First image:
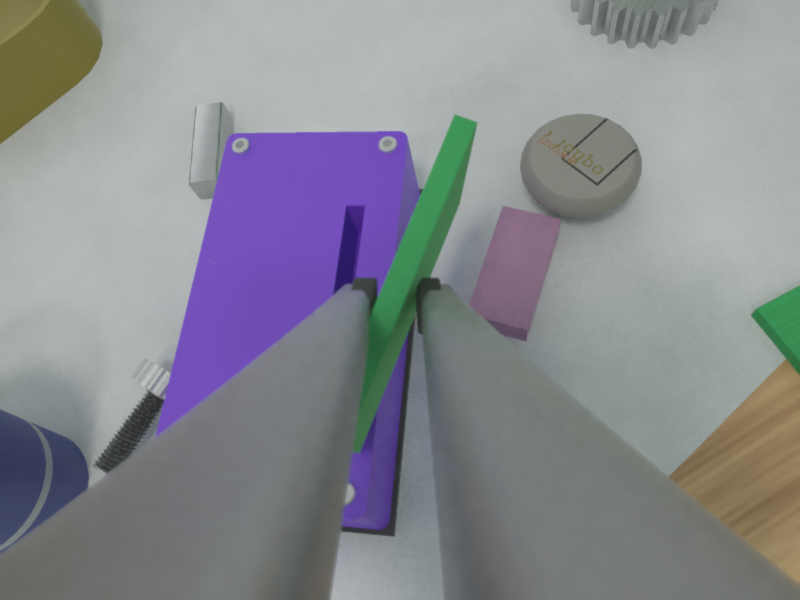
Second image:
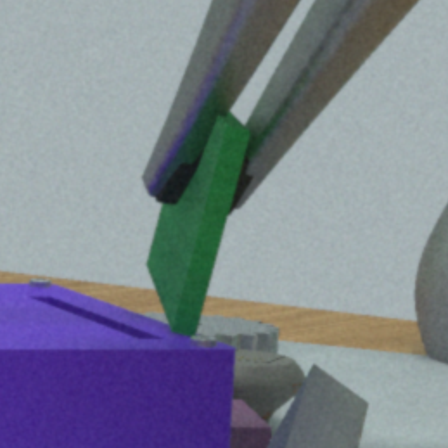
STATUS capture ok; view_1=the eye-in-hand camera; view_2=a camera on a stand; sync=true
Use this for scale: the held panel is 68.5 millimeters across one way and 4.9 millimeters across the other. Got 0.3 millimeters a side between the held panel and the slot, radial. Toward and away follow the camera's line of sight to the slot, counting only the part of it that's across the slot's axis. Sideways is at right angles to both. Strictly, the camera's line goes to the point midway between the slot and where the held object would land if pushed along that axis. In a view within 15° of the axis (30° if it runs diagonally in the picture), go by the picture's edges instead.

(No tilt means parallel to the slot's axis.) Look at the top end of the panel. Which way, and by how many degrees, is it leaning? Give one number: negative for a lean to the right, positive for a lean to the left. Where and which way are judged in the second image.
-11°

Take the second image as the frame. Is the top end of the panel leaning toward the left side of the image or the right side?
Right side

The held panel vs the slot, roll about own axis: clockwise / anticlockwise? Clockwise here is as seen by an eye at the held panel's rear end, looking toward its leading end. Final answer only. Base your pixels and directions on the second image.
Clockwise

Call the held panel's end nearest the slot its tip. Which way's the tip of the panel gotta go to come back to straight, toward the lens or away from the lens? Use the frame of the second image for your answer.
Toward

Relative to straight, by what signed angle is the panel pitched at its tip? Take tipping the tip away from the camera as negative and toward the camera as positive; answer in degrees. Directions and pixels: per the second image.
-5°

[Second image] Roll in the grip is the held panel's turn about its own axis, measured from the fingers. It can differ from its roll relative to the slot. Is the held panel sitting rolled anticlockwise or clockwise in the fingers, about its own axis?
Clockwise

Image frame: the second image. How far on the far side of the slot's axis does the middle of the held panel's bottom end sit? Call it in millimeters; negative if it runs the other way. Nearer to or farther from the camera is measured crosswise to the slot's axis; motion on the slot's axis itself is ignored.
5.9

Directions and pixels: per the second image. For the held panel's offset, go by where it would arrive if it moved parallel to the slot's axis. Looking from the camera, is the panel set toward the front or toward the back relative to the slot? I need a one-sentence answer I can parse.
It is set toward the back.

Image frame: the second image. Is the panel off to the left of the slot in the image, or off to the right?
It's off to the right.

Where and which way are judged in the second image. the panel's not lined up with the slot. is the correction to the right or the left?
to the left
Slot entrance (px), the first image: [339, 319]
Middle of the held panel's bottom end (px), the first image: [402, 319]
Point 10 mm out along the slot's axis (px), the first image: [330, 305]
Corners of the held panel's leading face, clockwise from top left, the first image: [442, 197], [459, 204], [359, 453], [340, 445]
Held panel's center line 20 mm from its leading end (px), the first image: [402, 300]
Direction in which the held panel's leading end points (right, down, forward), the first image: [0.01, 0.24, 0.97]
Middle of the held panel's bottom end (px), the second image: [168, 299]
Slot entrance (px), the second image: [90, 315]
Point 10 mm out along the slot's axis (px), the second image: [93, 269]
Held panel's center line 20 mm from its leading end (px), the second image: [192, 210]
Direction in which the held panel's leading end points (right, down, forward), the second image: [-0.25, 0.95, 0.19]
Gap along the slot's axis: 3.9 mm
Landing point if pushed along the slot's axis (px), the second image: [167, 316]
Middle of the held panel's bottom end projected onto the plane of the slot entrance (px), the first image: [405, 324]
